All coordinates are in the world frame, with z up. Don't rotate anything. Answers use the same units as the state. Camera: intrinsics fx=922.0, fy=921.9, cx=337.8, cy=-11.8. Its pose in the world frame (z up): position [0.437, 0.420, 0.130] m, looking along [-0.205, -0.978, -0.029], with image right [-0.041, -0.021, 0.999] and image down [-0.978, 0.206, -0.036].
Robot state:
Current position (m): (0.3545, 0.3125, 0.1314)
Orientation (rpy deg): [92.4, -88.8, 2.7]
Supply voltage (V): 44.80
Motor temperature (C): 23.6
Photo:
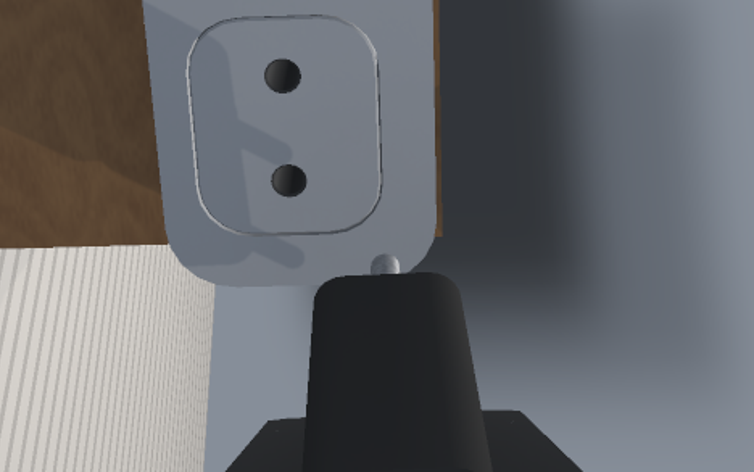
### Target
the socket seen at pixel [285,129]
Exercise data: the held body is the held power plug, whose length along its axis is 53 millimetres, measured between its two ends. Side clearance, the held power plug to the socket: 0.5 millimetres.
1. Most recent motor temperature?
23.6 C
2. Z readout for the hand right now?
0.1314
